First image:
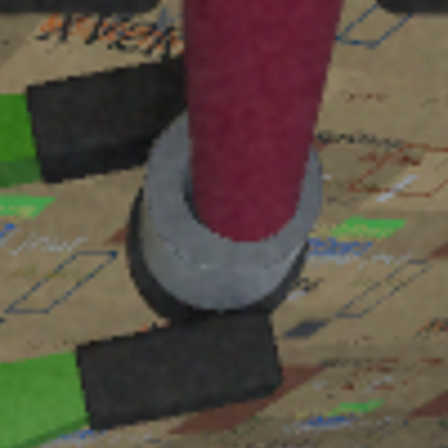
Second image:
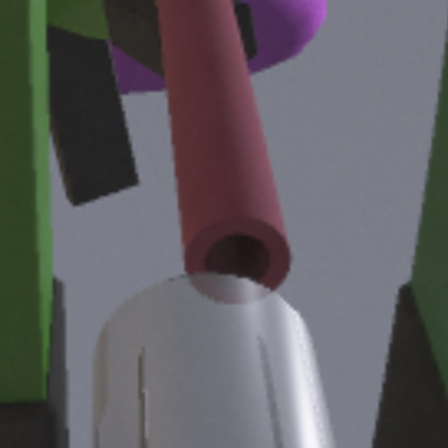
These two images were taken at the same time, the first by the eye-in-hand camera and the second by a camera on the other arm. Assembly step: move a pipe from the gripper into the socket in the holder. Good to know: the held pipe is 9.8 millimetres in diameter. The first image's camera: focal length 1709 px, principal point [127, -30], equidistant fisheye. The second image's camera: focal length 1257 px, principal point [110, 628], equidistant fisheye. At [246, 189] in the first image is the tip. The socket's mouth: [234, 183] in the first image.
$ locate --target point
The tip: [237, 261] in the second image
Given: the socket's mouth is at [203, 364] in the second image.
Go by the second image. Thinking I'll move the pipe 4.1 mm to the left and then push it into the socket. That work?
No. Swing the pipe's back end 3 degrees away from the viewer, pivoting on its tip. Then make that move, and slide it straight in.
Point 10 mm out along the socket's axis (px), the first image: [241, 160]
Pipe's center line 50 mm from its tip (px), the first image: [260, 18]
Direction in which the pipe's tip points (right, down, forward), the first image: [0.05, 0.34, 0.94]
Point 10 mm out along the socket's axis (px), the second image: [196, 301]
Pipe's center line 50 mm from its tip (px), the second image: [201, 45]
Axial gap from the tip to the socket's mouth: 15.7 mm
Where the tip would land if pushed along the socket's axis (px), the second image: [253, 356]
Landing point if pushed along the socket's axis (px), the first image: [234, 223]
